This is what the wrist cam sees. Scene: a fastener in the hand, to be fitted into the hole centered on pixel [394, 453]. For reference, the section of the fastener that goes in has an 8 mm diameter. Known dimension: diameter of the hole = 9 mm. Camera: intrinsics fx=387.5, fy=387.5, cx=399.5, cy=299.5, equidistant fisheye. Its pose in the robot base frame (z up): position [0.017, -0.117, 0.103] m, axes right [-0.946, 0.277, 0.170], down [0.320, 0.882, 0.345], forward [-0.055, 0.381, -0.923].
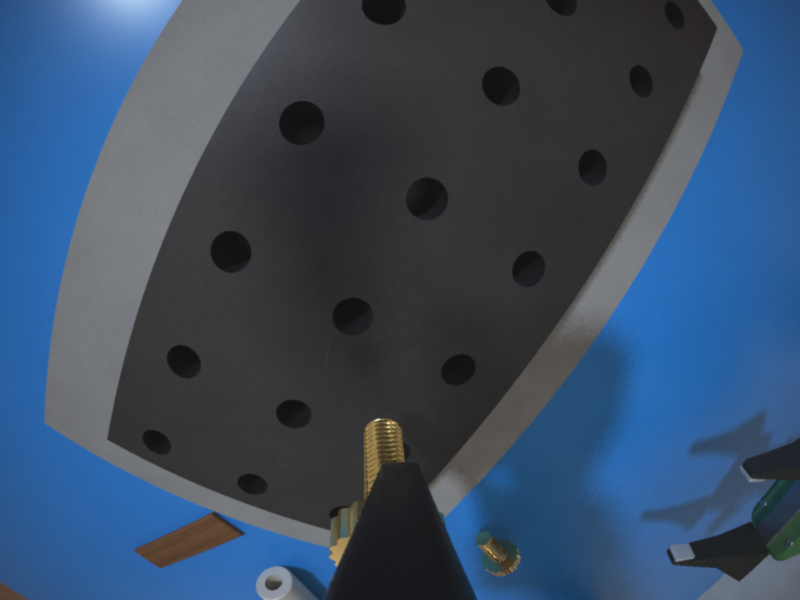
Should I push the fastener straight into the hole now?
Not yet. Tilt the fastener's rear end 6 degrees right and 3 degrees closer to the camera, pivoting on its tip. Shift the fastener 1.5 mm right and 21.2 mm farther from the camera. Then slide it straight in.

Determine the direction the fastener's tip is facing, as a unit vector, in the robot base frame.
[-0.12, -0.04, -0.99]

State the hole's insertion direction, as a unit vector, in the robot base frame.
[0.00, 0.00, -1.00]

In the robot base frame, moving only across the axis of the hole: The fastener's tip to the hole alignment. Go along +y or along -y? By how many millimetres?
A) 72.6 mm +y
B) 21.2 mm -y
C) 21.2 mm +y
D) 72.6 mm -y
C

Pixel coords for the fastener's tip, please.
(382, 430)

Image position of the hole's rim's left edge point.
(378, 456)

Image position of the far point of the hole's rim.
(397, 464)

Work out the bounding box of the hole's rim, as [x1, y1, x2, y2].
[378, 441, 410, 464]

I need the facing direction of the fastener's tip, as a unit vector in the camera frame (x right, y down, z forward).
[-0.07, -0.42, 0.91]

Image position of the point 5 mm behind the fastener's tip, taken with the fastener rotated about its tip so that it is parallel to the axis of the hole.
(386, 445)

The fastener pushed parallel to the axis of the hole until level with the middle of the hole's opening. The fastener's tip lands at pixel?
(375, 393)

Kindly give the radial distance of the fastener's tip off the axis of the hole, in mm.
21.2
